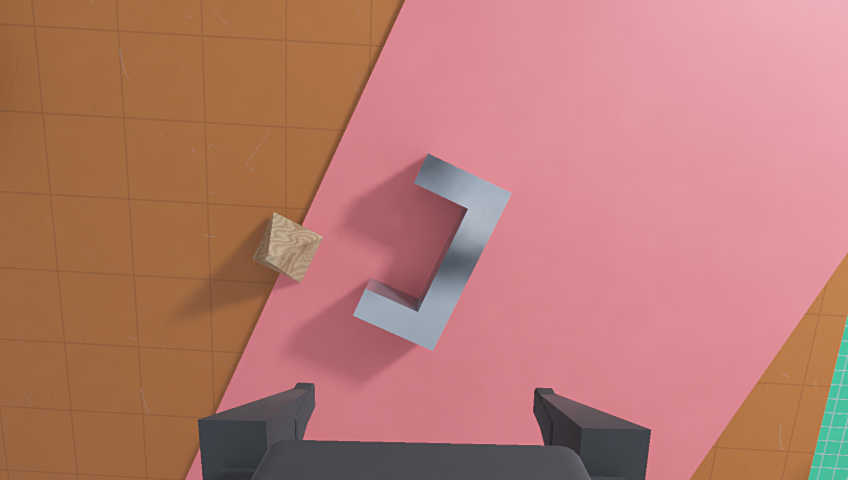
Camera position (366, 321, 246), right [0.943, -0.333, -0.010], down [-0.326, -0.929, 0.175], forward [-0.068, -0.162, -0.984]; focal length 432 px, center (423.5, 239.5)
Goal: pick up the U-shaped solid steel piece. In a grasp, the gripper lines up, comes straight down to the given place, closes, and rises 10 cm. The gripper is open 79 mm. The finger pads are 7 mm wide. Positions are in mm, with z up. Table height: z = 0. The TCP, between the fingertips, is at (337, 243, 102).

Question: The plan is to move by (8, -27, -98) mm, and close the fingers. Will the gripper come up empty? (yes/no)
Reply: yes

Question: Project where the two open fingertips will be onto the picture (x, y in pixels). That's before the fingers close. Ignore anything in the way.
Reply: (387, 343) and (520, 346)
